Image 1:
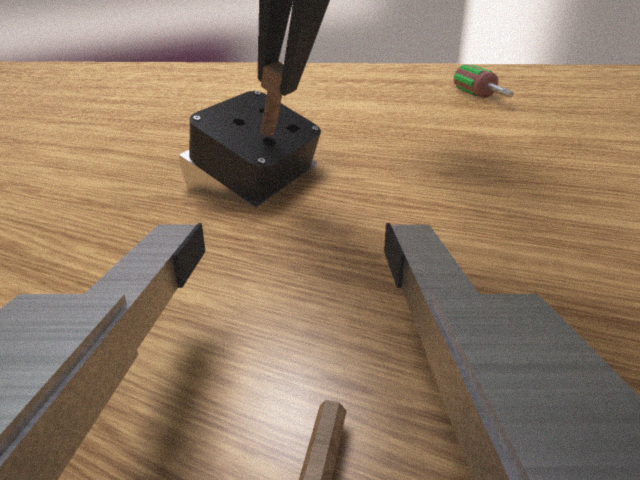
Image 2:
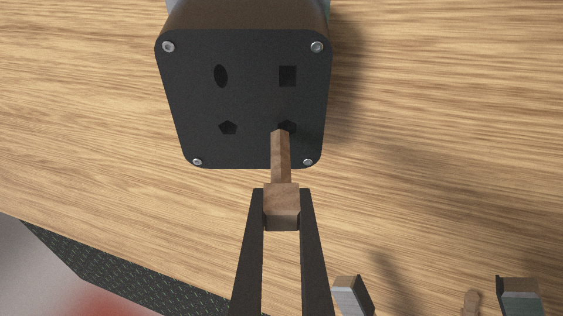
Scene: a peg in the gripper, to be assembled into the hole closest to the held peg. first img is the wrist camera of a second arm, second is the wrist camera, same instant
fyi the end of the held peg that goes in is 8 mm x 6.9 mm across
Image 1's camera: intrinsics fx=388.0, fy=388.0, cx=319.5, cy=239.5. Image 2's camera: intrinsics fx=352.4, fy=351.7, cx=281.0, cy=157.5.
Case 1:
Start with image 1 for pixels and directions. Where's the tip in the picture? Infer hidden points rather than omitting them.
(267, 132)
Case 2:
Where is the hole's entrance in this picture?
(269, 141)
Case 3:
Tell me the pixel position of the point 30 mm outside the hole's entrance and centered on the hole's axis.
(279, 93)
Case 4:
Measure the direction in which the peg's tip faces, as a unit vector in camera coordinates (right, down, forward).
[-0.26, 0.63, 0.73]
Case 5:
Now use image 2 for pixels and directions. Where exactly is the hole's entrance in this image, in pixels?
(287, 128)
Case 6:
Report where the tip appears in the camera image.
(279, 136)
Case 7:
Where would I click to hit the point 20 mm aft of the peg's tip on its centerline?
(280, 176)
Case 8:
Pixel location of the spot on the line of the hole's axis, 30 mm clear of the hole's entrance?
(287, 188)
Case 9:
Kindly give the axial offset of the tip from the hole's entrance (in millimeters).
5 mm
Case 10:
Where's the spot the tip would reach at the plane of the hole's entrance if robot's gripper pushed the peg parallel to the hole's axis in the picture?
(279, 128)
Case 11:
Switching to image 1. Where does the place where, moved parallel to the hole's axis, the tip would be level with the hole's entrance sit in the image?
(265, 139)
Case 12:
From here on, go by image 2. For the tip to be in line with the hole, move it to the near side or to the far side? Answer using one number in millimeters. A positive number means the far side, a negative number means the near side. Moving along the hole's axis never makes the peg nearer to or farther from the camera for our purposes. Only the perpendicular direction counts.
0
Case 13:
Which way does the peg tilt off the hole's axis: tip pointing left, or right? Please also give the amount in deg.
Left, 1 deg
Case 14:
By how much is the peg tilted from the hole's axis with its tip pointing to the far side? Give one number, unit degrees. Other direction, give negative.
-1
